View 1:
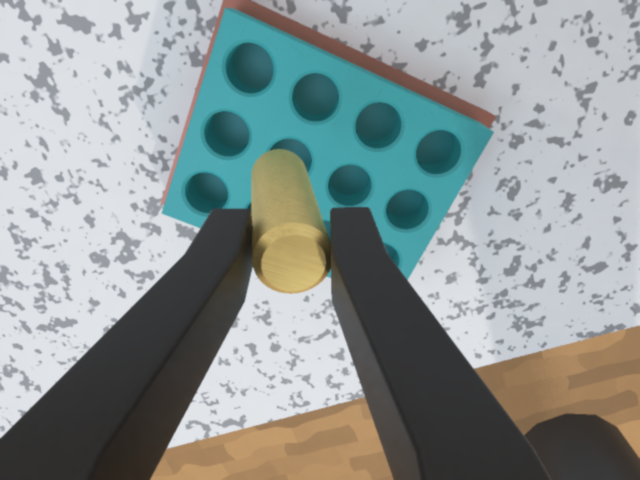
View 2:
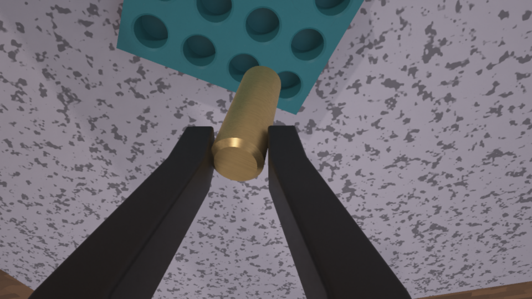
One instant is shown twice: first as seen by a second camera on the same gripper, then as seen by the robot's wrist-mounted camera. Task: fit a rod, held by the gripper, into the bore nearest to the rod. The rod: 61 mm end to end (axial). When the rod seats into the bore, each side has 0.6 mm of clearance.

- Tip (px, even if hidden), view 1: (279, 174)
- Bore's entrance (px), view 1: (289, 161)
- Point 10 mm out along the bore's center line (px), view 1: (287, 167)
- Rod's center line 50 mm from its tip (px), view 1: (290, 241)
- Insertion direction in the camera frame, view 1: [0.01, -0.42, 0.91]
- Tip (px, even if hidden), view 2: (262, 82)
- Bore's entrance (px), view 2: (262, 26)
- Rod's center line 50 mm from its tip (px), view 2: (241, 144)
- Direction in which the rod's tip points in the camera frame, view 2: [0.15, -0.60, 0.79]
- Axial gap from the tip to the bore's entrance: 50 mm
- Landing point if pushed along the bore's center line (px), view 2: (262, 42)
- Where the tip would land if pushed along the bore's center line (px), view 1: (289, 140)

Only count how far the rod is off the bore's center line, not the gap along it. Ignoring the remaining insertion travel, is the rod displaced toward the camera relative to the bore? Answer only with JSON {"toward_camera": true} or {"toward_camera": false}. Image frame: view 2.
{"toward_camera": false}

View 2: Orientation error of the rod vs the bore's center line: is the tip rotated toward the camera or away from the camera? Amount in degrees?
Away, 2°

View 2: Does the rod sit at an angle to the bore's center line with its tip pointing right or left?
Right

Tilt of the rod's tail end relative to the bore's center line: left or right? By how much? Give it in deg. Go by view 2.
Left, 8°
